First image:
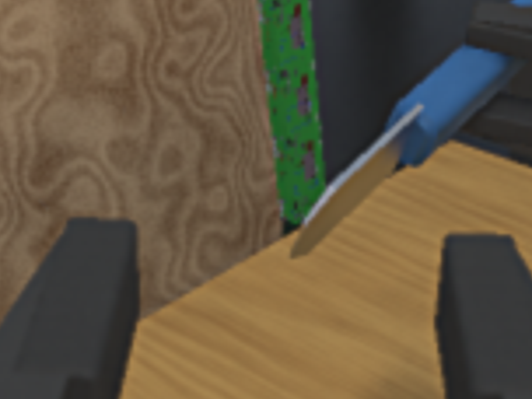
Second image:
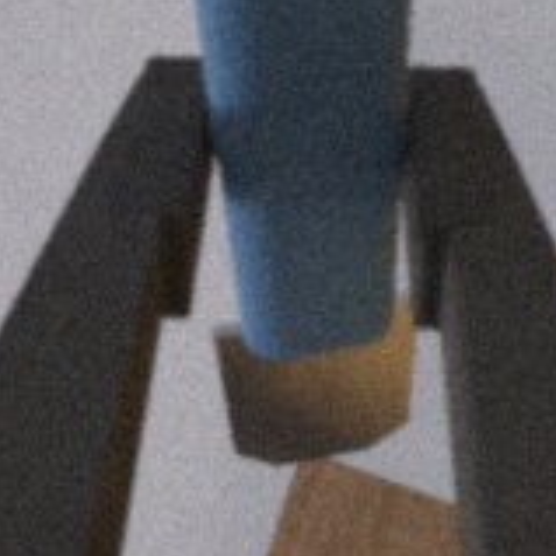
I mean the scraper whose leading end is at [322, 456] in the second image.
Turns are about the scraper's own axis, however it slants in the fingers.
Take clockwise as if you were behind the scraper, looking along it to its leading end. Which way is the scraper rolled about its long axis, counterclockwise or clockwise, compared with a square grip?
counterclockwise
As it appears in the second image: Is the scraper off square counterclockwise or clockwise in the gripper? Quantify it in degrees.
counterclockwise, 12 degrees
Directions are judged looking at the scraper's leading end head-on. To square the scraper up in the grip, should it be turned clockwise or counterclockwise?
counterclockwise
